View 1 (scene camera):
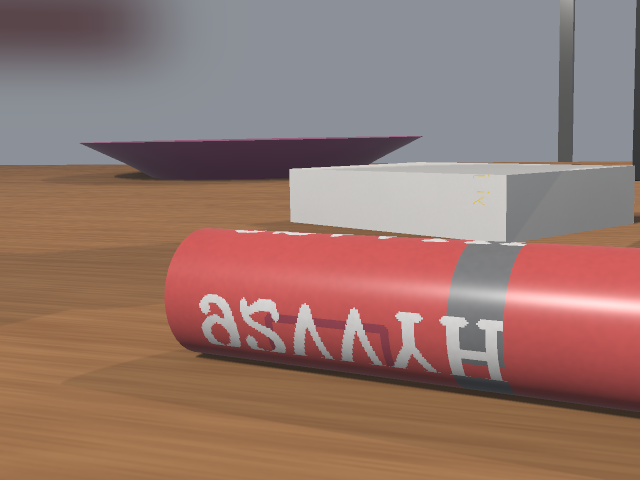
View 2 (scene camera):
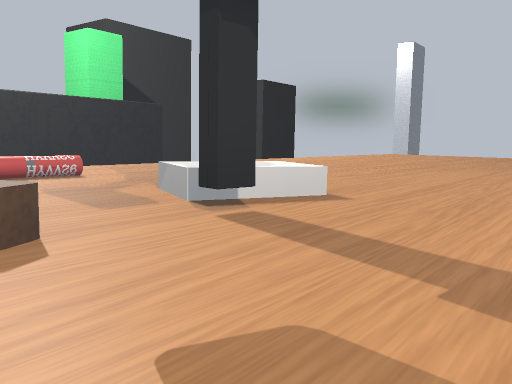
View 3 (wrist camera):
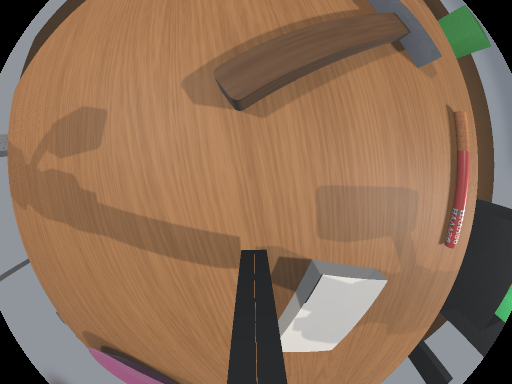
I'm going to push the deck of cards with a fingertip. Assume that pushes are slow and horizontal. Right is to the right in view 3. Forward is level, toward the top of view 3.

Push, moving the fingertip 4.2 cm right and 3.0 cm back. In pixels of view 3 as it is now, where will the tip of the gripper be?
(319, 298)

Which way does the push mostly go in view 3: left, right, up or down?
right

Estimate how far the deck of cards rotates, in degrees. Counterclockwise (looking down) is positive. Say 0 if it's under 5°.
-9

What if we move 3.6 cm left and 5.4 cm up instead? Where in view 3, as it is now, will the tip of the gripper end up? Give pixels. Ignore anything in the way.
(148, 342)

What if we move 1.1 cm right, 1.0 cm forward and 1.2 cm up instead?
(279, 261)

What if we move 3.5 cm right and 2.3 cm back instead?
(310, 292)

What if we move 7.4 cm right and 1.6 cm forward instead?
(375, 231)

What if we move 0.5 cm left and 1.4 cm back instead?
(246, 285)
